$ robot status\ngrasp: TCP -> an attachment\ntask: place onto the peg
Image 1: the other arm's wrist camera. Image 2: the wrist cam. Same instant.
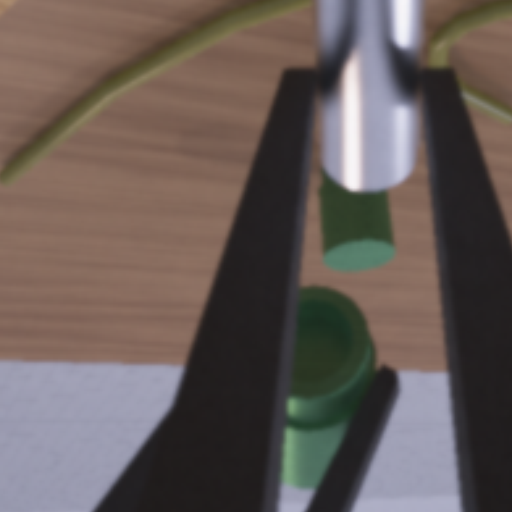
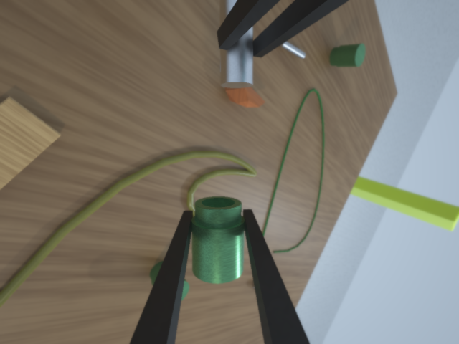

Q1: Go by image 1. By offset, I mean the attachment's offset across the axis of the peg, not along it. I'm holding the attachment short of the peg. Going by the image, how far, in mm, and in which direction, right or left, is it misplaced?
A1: 11.8 mm, left
